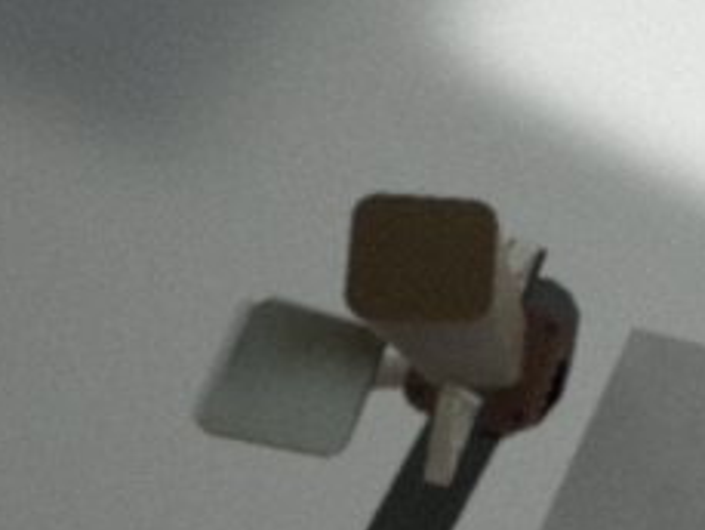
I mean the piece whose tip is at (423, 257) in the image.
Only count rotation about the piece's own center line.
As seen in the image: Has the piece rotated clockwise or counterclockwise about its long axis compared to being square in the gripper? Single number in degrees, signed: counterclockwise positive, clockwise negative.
16
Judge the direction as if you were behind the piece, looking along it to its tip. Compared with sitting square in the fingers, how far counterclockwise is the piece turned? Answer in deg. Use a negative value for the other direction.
-16
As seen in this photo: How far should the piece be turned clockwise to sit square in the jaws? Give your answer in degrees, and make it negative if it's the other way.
16
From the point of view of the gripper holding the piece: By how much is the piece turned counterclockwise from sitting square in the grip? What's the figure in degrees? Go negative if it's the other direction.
-16
